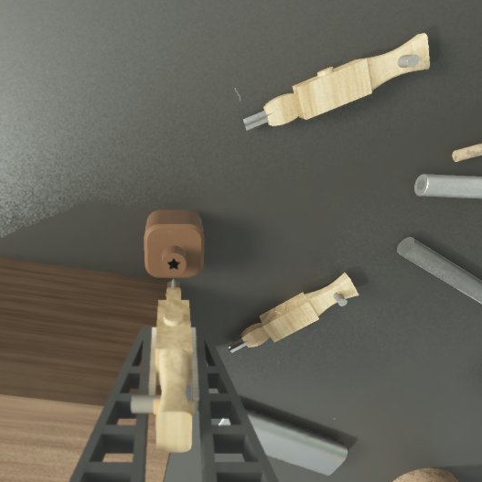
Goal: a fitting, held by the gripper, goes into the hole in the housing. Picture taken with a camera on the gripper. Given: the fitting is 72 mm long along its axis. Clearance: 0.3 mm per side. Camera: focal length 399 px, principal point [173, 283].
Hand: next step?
It's lined up and straight, so guide it straight in.
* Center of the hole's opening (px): [173, 264]
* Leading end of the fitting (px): [173, 283]
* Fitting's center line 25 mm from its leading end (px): [173, 319]
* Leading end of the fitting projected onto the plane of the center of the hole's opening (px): [173, 264]
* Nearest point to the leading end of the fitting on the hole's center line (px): [173, 283]
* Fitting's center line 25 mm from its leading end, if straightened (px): [173, 319]
